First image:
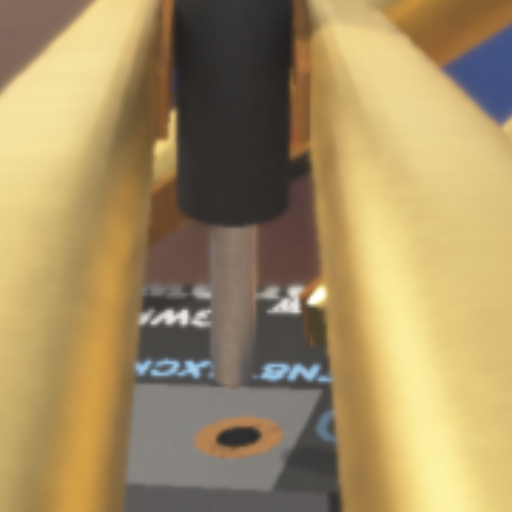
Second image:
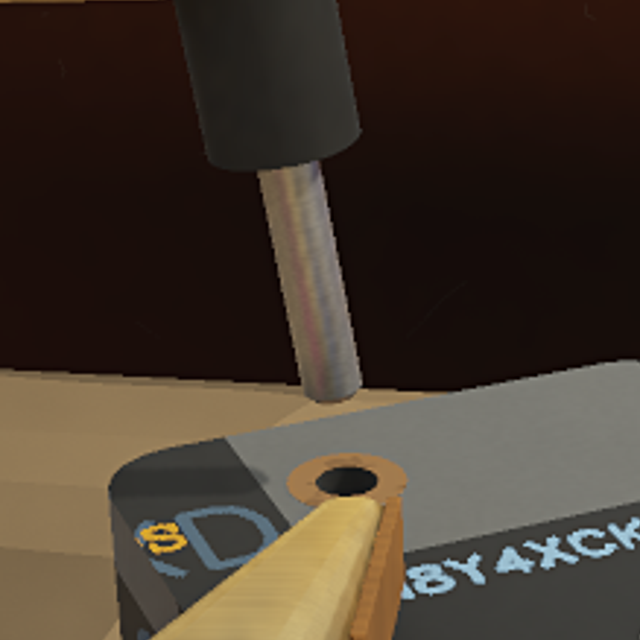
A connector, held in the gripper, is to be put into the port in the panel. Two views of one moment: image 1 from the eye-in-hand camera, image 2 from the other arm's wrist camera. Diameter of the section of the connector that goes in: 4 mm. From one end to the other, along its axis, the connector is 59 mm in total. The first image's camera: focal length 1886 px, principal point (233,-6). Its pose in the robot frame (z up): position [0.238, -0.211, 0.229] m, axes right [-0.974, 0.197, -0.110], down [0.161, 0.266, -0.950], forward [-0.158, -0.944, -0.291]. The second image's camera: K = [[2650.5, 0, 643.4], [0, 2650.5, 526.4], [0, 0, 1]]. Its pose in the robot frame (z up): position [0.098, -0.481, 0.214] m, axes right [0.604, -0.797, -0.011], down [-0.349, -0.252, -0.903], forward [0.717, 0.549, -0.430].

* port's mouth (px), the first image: (238,437)
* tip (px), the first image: (233,379)
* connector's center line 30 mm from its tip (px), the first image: (233,74)
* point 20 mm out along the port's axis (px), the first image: (219,232)
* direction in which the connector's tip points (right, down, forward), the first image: [0.00, 0.94, 0.34]
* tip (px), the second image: (334,395)
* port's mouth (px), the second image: (347,481)
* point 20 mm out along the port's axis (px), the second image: (337,210)
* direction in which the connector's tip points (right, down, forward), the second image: [0.13, 0.88, 0.46]
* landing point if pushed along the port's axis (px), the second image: (337,476)
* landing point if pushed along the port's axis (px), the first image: (239,442)
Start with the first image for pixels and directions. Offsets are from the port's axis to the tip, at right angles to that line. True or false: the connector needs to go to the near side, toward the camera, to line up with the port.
False
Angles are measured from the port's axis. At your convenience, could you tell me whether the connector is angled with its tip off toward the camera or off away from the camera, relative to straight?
Away
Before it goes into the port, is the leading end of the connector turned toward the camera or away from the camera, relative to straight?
away
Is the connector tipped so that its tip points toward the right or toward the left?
Its tip points toward the left.
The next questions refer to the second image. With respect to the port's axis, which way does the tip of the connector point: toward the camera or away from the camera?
toward
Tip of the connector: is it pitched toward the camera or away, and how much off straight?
Toward, 3°
